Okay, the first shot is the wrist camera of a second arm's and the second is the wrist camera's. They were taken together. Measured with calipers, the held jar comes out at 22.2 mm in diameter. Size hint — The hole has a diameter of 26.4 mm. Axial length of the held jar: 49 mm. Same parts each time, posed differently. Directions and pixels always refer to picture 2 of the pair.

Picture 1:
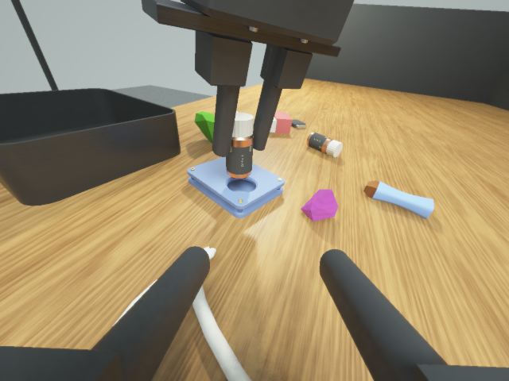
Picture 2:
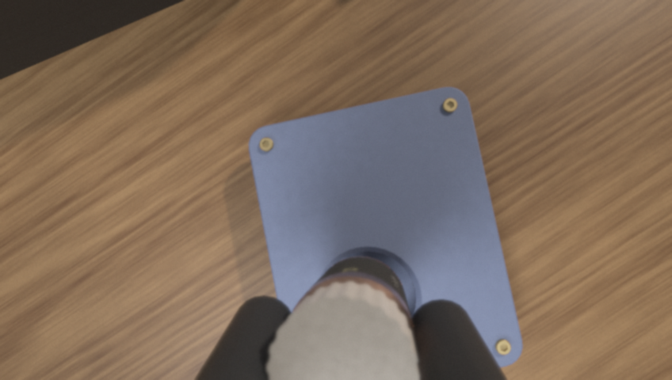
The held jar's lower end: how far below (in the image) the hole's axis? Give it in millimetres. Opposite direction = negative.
-2
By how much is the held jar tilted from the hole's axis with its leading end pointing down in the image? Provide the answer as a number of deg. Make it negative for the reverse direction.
0
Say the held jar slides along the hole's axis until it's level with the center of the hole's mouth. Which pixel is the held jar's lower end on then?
(361, 291)
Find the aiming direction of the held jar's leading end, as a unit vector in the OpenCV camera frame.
[0.11, 0.05, 0.99]
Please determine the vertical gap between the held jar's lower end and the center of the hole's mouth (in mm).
10 mm

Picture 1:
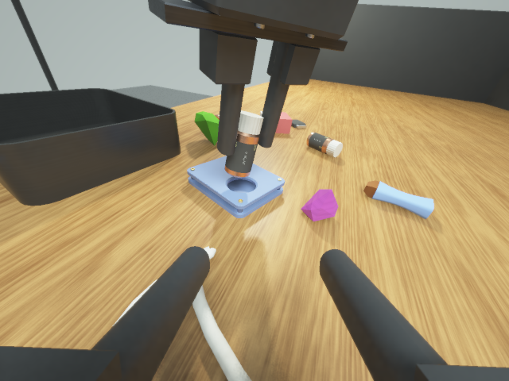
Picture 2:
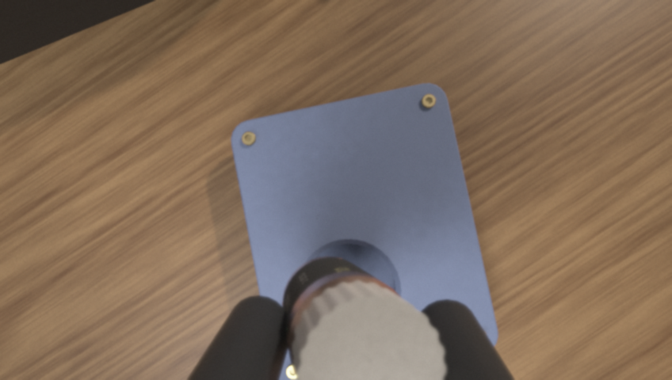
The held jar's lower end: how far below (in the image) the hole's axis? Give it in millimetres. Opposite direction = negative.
0
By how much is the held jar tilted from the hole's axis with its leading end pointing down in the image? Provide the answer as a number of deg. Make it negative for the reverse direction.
0
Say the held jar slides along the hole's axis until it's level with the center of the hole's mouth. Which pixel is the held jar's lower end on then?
(329, 290)
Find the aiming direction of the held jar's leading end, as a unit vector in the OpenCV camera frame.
[-0.16, 0.05, 0.99]
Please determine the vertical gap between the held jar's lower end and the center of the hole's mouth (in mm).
12 mm
